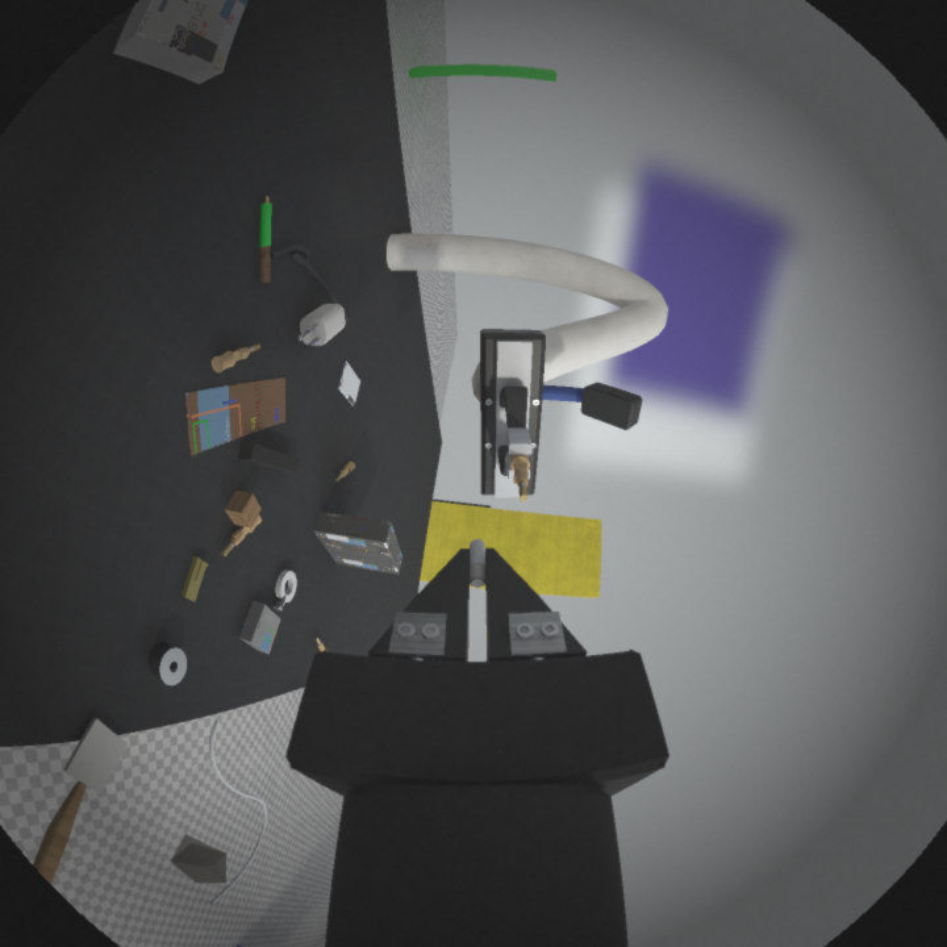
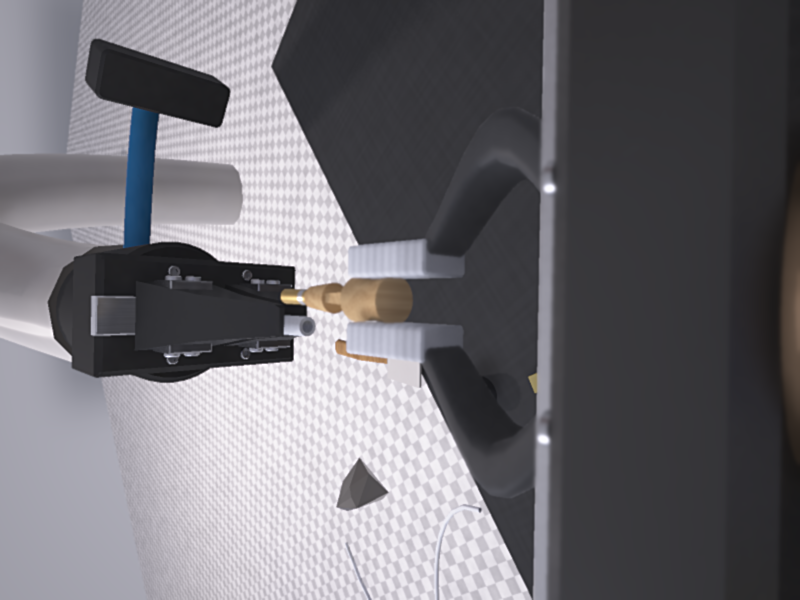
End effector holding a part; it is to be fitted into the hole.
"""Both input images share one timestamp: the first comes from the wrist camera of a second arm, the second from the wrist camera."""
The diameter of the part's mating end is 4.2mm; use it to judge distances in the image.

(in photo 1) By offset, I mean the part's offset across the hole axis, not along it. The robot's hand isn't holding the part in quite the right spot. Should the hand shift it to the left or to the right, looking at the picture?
It should shift it to the left.

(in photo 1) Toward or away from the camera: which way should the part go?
Away from the camera

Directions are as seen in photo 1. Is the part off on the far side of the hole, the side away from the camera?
No

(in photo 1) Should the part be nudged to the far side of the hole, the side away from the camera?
Yes

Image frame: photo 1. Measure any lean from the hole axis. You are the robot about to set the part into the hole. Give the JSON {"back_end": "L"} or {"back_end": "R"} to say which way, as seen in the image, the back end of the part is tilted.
{"back_end": "R"}

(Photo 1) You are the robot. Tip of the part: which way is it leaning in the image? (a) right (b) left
b
